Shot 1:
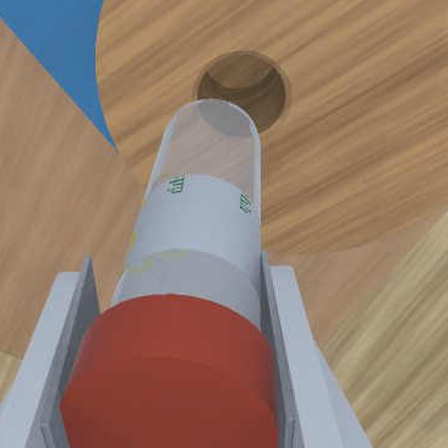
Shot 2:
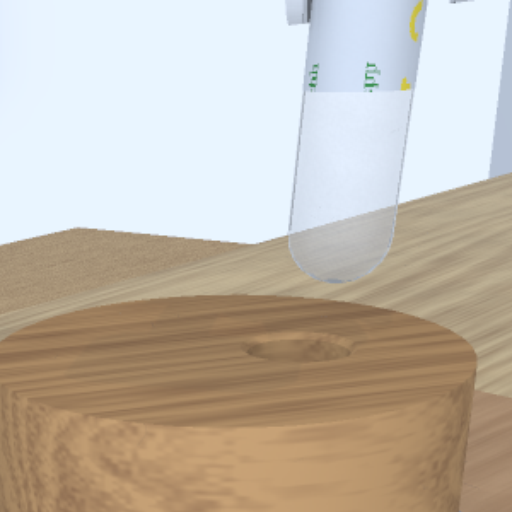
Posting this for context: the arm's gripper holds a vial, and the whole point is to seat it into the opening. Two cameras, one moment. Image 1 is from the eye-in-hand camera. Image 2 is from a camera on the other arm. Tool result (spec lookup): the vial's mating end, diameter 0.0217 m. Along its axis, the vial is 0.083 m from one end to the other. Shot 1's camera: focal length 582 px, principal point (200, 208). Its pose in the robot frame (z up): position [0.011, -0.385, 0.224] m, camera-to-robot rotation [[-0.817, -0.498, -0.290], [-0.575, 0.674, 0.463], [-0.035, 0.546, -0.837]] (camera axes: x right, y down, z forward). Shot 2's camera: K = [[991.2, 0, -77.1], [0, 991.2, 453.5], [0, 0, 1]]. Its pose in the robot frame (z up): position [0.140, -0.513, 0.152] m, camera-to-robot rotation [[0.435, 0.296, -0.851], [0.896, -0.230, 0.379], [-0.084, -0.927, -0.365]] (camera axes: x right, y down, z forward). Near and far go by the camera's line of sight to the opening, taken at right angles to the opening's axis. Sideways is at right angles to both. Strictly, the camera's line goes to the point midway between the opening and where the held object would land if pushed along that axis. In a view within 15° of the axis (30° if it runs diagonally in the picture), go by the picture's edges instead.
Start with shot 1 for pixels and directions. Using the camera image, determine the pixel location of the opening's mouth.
(241, 100)
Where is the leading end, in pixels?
(214, 127)
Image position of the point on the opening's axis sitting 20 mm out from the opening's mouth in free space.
(243, 134)
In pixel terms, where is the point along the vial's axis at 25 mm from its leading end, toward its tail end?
(206, 181)
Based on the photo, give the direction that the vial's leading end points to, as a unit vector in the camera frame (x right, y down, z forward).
[0.09, -0.55, 0.83]
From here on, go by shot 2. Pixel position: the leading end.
(333, 281)
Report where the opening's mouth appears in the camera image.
(298, 346)
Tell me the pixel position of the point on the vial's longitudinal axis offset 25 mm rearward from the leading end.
(348, 167)
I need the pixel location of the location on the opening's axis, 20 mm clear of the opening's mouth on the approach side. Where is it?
(303, 261)
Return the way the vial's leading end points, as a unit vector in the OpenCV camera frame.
[0.03, 0.92, 0.38]
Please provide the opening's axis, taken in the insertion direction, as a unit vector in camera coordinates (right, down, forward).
[0.08, 0.93, 0.37]
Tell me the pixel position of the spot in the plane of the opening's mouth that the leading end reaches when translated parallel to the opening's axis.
(329, 347)
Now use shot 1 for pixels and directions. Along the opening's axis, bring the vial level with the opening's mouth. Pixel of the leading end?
(215, 101)
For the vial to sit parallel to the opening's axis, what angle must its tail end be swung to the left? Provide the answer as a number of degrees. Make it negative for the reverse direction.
-3
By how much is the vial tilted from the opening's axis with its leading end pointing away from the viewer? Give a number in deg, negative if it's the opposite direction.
0
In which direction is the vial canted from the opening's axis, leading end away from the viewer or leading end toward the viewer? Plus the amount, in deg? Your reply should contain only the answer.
0°
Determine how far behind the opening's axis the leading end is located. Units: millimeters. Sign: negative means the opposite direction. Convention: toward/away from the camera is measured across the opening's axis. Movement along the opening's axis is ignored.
+0.2
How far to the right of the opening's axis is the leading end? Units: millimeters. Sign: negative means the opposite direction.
-6.7
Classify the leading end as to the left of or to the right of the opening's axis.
left
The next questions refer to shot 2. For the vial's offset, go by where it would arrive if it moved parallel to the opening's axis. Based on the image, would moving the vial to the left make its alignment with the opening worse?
No
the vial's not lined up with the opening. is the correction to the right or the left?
to the left
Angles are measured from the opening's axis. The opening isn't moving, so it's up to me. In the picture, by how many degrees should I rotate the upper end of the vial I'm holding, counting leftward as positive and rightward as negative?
3°
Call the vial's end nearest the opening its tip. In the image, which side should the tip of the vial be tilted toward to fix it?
Right
